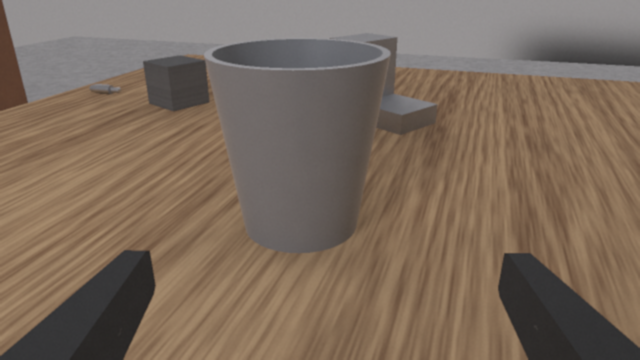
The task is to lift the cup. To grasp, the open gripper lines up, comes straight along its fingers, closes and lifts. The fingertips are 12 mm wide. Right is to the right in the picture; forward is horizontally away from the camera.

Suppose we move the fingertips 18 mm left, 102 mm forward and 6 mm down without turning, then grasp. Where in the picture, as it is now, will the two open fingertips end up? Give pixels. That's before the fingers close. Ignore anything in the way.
(186, 141) and (373, 142)

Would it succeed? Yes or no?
No
